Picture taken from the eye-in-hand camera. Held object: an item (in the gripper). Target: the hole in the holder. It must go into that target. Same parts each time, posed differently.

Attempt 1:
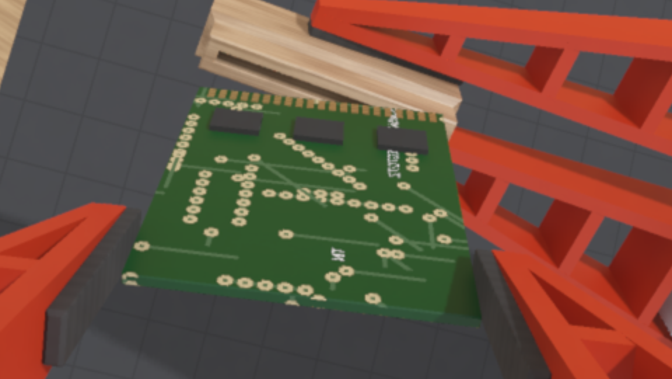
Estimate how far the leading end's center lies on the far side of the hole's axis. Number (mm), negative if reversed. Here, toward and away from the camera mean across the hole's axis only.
-2
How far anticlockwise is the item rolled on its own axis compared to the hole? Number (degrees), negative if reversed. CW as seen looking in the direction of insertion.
15
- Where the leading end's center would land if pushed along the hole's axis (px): (320, 86)
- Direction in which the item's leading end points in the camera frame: [0.09, -0.35, 0.93]
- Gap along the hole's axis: 7 mm

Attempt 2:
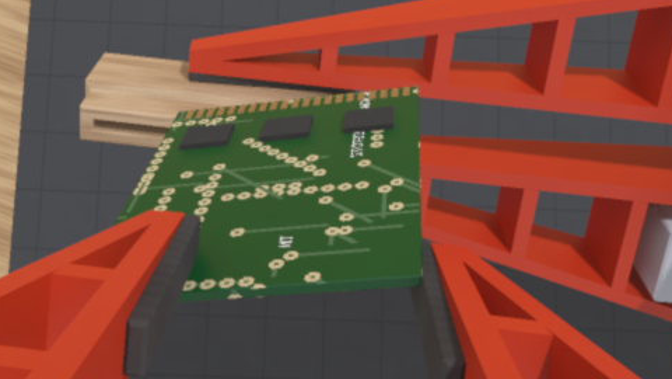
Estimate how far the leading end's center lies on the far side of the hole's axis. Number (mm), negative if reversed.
-14
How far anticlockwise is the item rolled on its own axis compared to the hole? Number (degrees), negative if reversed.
15
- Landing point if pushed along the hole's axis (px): (297, 94)
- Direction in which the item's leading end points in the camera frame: [0.14, -0.34, 0.93]
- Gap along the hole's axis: 4 mm

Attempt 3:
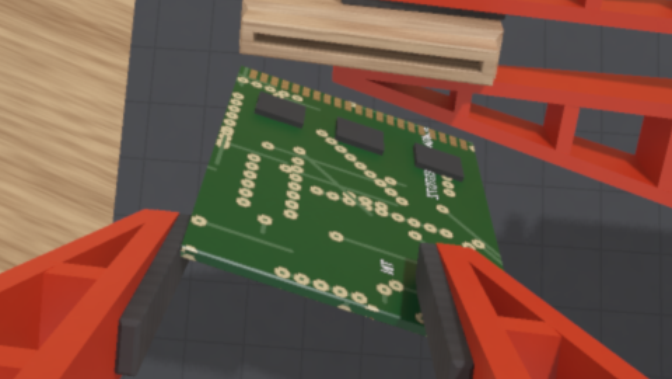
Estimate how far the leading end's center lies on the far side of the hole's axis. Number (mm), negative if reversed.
5
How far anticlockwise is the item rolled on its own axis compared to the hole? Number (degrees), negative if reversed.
-13
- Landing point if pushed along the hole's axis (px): (360, 77)
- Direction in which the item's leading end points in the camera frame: [0.09, -0.35, 0.93]
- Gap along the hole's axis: 15 mm
